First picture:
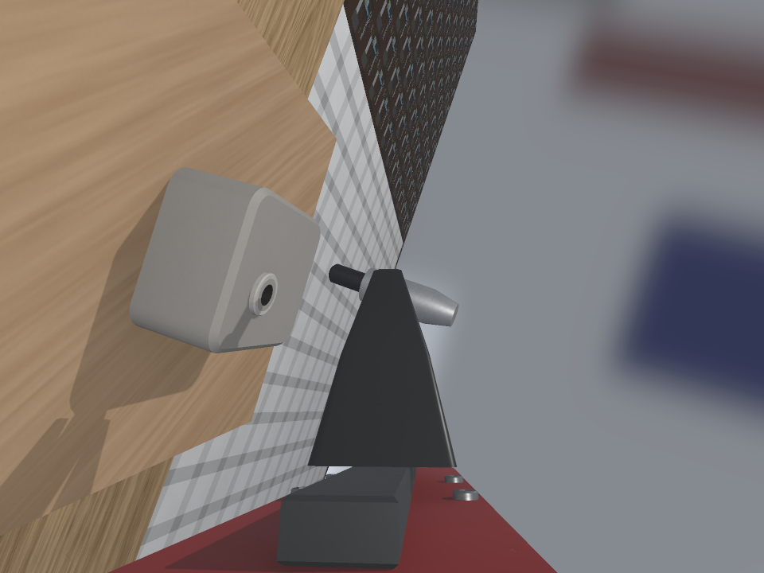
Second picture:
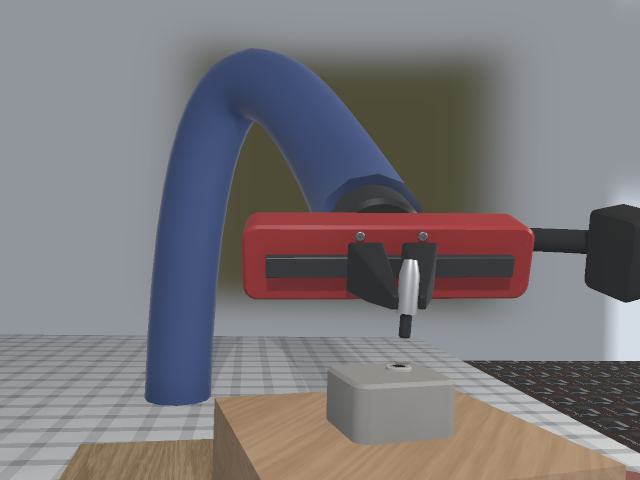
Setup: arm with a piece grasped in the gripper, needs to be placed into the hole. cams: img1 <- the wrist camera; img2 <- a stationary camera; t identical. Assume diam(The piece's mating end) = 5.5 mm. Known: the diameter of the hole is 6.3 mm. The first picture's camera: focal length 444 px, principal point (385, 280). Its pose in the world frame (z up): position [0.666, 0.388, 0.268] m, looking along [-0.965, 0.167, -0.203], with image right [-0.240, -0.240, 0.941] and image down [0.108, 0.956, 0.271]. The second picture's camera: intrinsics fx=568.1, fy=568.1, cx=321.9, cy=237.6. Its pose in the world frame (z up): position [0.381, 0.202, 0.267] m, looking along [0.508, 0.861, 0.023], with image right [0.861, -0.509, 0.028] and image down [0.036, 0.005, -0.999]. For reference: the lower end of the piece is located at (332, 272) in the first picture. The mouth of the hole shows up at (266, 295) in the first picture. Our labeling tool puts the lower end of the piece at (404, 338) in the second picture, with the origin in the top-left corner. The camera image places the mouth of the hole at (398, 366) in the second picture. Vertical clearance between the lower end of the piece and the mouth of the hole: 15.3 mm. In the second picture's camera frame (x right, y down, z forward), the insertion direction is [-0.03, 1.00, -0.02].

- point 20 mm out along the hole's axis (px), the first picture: (332, 315)
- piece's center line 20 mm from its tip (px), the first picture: (396, 294)
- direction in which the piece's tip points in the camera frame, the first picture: [-0.90, -0.31, 0.29]
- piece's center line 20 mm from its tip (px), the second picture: (407, 294)
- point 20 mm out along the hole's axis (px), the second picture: (399, 324)
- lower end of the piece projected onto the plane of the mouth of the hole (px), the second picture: (403, 371)
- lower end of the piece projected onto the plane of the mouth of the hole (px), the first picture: (283, 257)
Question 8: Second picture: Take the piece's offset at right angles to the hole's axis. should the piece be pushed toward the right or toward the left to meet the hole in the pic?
toward the left
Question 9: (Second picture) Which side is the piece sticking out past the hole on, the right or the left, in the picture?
right
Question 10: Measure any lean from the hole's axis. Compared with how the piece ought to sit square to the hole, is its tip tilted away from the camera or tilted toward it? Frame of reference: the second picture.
Toward it
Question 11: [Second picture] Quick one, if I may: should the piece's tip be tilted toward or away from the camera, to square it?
Away
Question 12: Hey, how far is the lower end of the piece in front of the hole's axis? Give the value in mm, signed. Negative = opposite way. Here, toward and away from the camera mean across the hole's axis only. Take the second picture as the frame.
+11.6
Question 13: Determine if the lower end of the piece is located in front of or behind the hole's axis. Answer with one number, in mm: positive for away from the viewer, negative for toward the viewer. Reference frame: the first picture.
+2.9
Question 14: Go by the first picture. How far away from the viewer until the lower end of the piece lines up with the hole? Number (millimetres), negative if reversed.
-2.9
